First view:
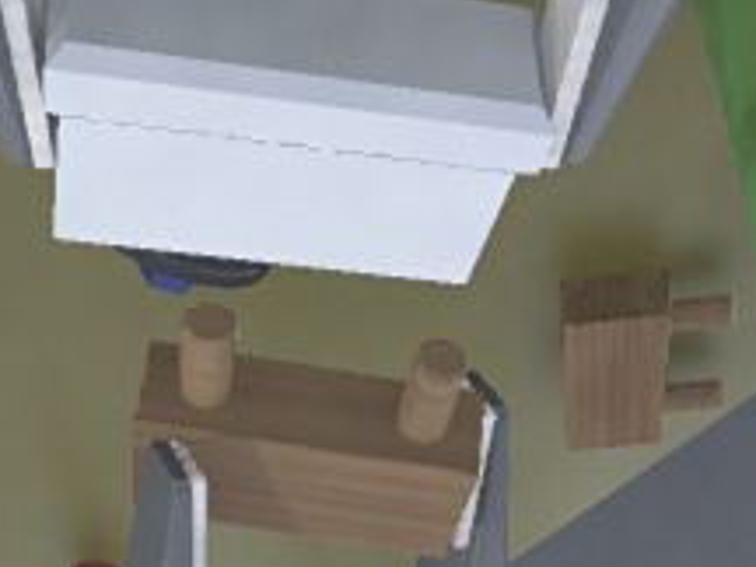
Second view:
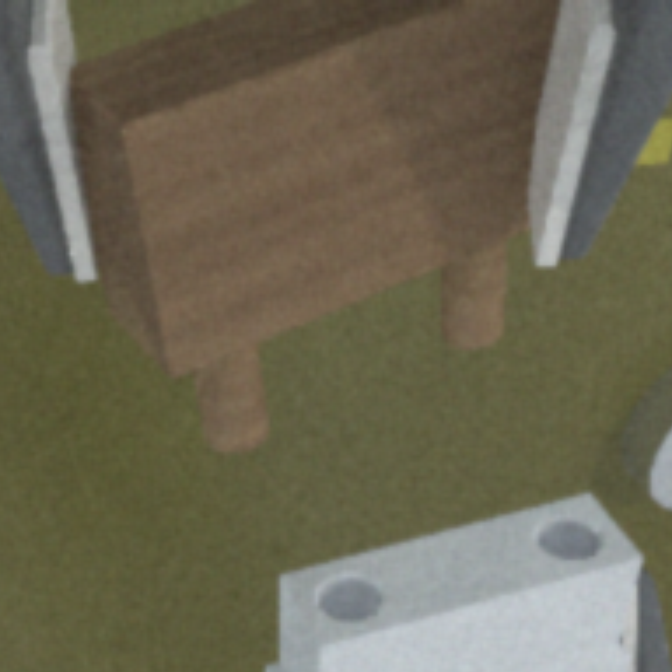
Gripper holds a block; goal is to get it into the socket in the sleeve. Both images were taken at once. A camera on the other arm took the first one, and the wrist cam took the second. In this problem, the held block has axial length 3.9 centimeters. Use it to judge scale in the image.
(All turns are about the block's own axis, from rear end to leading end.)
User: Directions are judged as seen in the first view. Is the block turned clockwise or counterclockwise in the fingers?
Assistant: clockwise
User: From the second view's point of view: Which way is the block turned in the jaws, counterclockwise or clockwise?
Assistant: counterclockwise
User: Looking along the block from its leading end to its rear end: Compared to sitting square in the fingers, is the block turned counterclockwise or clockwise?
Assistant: clockwise
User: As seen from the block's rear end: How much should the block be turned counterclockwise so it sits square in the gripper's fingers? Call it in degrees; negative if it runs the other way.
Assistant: -28.2
